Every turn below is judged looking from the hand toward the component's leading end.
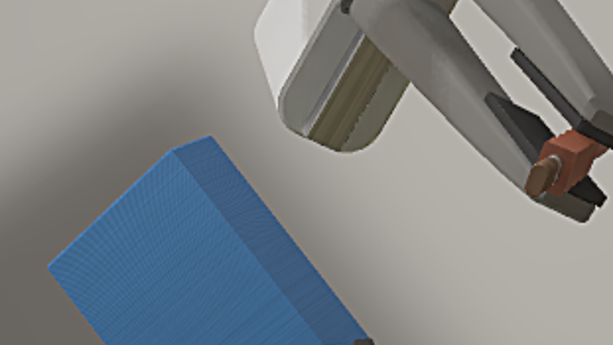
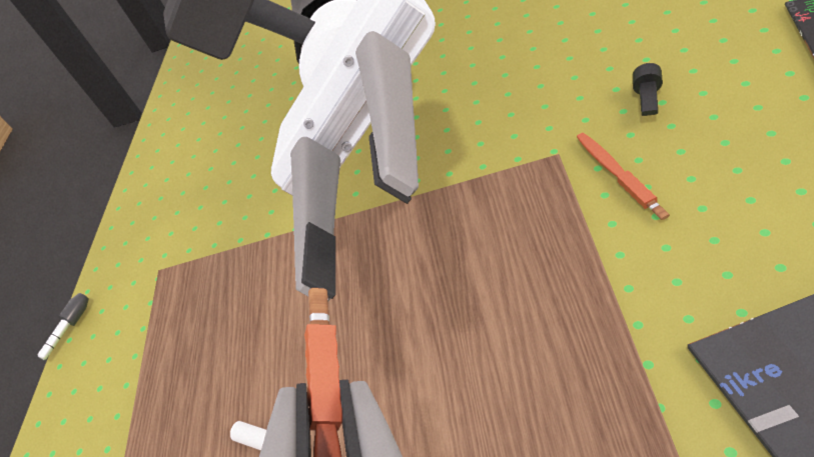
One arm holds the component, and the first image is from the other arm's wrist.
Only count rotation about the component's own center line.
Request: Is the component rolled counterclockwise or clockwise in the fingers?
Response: Clockwise
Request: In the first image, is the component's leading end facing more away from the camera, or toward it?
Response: Toward
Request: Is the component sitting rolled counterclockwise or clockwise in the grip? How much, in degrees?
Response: 11° clockwise
